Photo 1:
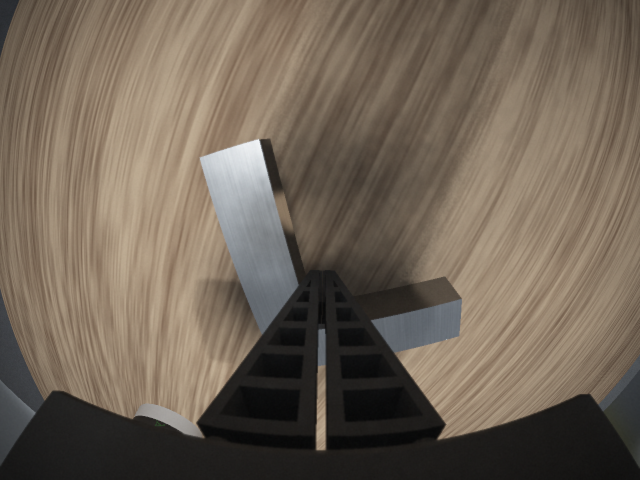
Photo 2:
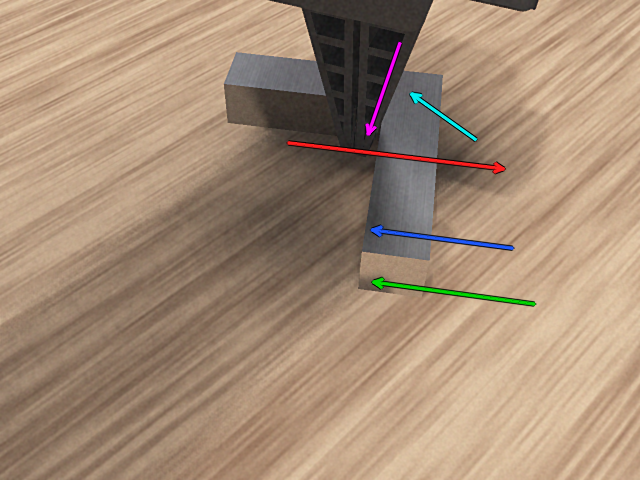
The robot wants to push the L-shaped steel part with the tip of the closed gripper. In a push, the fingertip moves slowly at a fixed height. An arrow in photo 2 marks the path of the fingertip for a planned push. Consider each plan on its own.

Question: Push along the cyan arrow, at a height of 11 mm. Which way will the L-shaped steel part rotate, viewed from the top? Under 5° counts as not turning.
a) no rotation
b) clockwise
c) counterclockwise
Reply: c

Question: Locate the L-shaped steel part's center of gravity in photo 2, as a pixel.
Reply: (363, 140)

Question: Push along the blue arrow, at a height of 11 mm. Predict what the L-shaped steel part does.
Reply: It slides, and turns clockwise by about 20° (seen from above).

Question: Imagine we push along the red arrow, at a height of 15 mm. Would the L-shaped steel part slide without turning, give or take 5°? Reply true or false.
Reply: false
